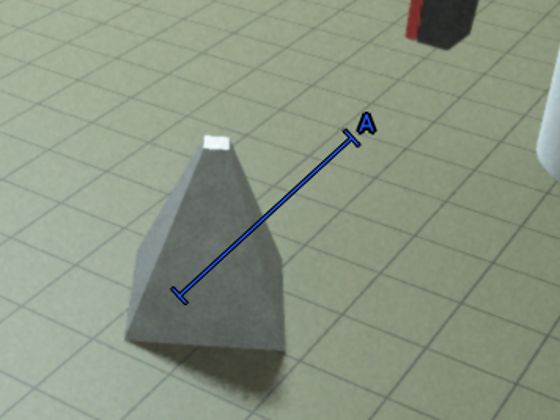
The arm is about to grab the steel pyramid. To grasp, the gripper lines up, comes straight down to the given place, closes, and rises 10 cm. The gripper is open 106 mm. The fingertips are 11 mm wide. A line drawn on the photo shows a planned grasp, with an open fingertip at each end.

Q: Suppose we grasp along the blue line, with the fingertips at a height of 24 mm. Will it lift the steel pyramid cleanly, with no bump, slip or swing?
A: No.
